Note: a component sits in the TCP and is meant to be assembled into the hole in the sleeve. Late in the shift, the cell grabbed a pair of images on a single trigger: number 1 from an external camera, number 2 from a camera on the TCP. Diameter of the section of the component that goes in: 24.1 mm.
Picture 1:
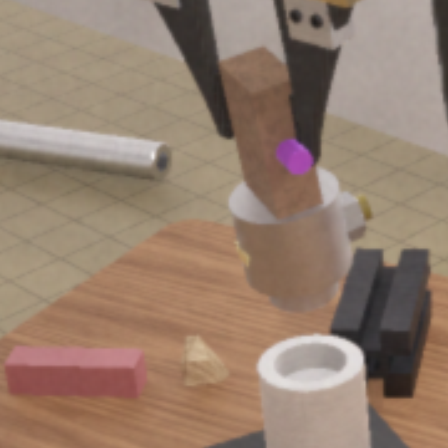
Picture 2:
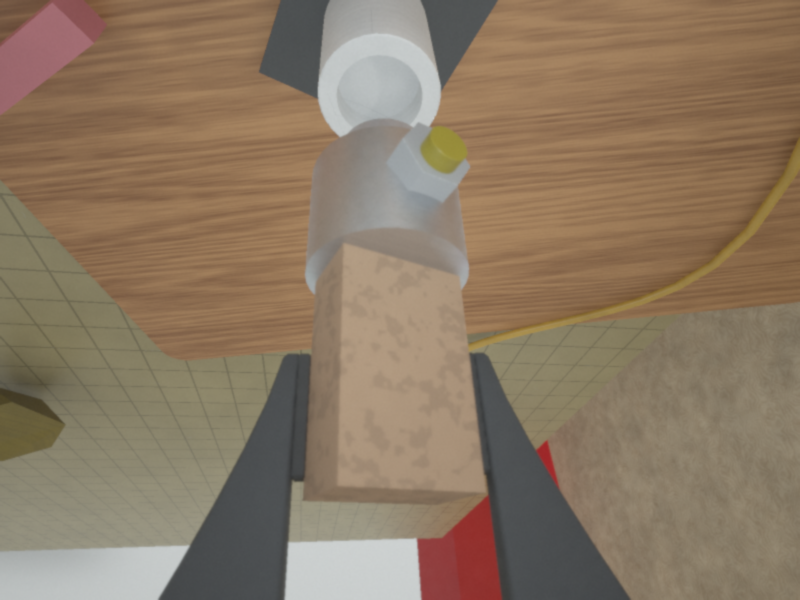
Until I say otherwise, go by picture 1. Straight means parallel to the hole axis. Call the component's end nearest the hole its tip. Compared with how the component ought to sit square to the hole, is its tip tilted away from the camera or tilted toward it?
Away from the camera

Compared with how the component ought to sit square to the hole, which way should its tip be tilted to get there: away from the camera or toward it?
Toward it

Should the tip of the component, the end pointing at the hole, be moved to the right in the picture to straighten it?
No

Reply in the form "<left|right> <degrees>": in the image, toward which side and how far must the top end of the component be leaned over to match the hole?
right 5

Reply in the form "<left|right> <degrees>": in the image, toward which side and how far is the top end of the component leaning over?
left 5
